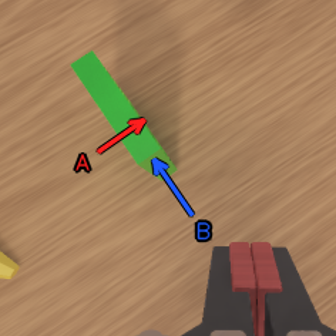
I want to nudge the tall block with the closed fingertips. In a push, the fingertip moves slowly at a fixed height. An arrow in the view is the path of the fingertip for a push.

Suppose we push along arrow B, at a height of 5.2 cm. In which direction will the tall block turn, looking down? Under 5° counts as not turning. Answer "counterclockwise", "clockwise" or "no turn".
no turn
